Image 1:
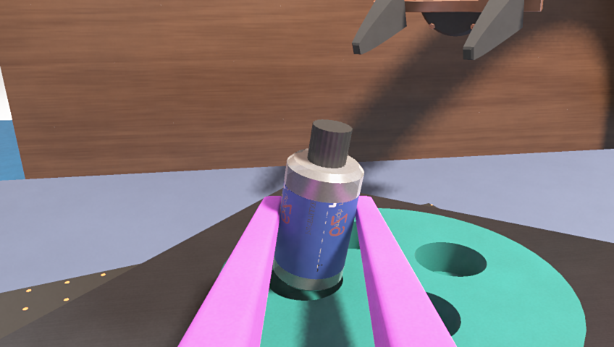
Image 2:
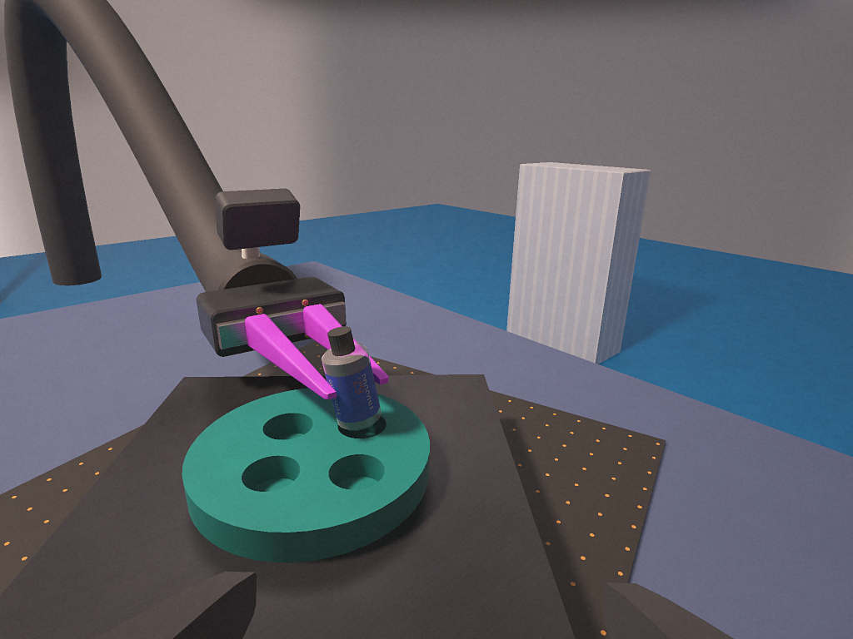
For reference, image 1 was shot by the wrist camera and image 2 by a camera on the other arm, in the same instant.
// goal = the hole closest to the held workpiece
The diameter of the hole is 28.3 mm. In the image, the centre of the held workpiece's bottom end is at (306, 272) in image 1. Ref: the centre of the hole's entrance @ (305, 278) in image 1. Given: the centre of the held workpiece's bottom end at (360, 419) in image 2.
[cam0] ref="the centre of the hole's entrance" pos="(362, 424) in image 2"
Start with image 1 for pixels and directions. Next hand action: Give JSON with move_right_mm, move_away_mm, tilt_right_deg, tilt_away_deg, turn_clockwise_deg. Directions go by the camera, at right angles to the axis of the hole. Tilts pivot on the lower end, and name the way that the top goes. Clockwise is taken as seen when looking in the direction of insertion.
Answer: {"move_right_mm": -0.7, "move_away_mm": 0.8, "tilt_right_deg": -9, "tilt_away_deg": 5, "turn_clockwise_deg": 0}

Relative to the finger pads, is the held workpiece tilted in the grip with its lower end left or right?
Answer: left
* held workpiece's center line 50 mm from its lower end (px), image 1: (329, 145)
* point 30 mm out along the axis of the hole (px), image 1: (304, 204)
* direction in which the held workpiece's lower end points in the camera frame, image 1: [-0.15, 0.90, 0.40]
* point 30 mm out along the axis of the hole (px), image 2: (360, 379)
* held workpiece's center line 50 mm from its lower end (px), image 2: (341, 342)
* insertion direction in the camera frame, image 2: [-0.02, 0.93, 0.36]
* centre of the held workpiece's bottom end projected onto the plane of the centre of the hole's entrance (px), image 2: (360, 424)
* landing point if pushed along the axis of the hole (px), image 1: (307, 279)
